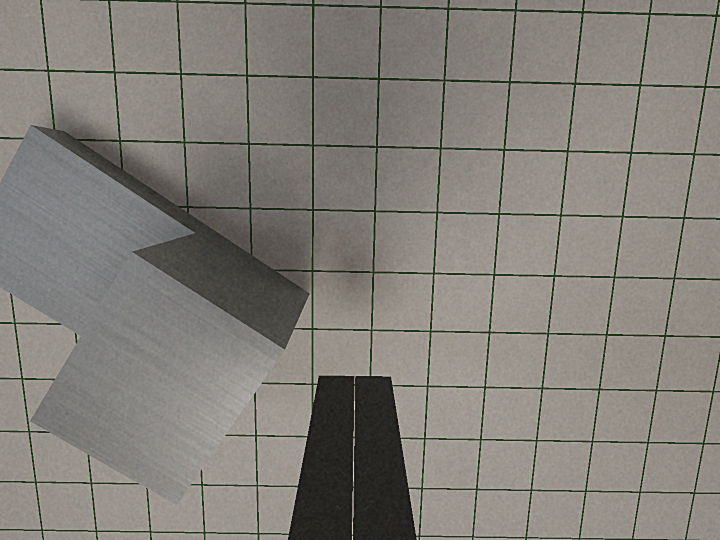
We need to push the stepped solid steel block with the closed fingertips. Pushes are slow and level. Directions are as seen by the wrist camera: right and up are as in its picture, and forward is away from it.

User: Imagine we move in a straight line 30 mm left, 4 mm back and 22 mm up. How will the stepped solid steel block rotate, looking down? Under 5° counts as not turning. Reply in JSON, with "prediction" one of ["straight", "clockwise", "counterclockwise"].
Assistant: {"prediction": "counterclockwise"}
